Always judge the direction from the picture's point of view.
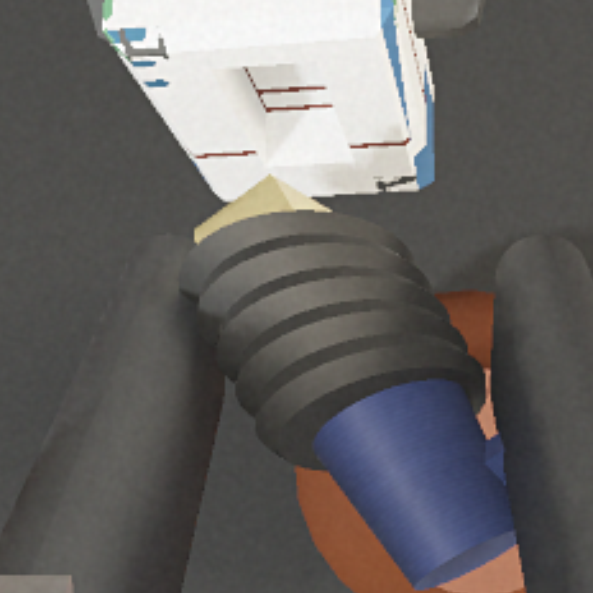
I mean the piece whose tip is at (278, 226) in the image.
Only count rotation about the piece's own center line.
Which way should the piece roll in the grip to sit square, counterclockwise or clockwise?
clockwise
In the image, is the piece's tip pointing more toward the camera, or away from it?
away
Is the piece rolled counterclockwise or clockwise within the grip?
counterclockwise
